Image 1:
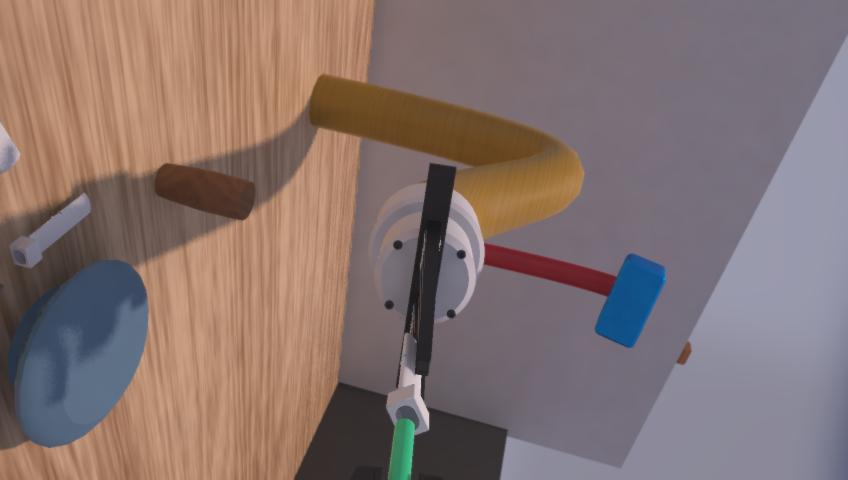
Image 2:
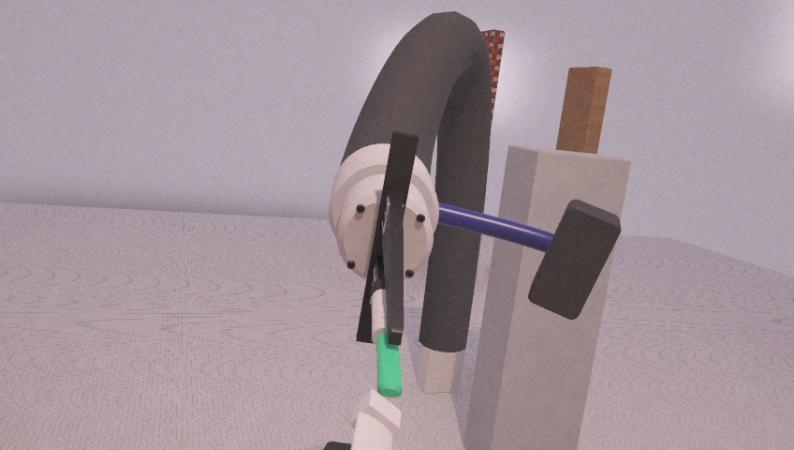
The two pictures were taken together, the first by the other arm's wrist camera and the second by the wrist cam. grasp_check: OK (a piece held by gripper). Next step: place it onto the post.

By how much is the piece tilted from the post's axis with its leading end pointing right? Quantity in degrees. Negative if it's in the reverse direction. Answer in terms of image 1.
1
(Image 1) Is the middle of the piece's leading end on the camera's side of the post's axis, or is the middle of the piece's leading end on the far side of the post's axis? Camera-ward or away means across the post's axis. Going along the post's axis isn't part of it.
Far side
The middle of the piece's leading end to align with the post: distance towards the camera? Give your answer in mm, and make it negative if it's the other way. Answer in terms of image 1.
5
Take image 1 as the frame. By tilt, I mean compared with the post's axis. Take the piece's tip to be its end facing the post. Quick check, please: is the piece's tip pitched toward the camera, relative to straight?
Yes
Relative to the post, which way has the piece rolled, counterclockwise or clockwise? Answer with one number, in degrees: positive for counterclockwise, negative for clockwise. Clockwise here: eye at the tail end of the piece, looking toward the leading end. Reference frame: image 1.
-31
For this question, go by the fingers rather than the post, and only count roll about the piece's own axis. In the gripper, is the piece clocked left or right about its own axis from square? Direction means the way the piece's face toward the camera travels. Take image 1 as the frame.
Left
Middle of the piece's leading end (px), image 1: (407, 418)
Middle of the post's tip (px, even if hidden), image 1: (404, 427)
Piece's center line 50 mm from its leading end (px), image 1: (412, 352)
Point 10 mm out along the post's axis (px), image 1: (406, 408)
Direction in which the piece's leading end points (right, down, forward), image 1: [-0.02, 0.25, -0.97]
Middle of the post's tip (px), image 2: (389, 392)
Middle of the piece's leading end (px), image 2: (377, 409)
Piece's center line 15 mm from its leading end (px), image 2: (373, 439)
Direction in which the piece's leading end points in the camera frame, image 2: [0.06, -0.32, 0.94]
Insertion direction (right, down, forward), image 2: [-0.03, -0.33, 0.94]
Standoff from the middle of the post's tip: 11 mm
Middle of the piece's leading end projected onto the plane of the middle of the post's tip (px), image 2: (377, 388)
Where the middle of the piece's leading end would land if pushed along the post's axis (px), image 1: (405, 440)
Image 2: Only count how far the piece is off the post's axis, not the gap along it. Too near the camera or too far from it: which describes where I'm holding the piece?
Too near the camera.
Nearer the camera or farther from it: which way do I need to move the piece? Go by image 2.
Farther from it.
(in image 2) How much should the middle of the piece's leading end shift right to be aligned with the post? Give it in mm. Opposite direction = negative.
4
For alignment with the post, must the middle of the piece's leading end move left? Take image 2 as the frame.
No
